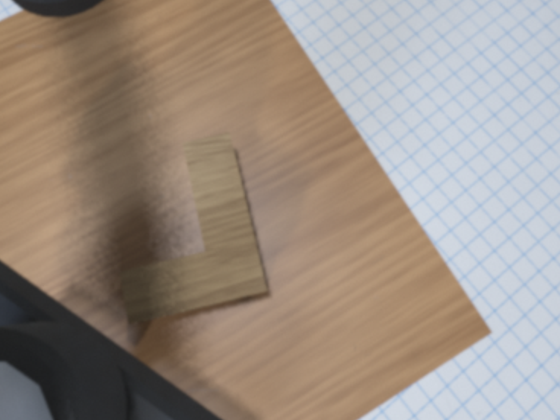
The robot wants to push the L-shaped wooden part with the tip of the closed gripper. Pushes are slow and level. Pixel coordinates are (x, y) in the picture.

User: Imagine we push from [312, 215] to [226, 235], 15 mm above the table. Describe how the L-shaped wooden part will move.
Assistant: It slides along with almost no turn.
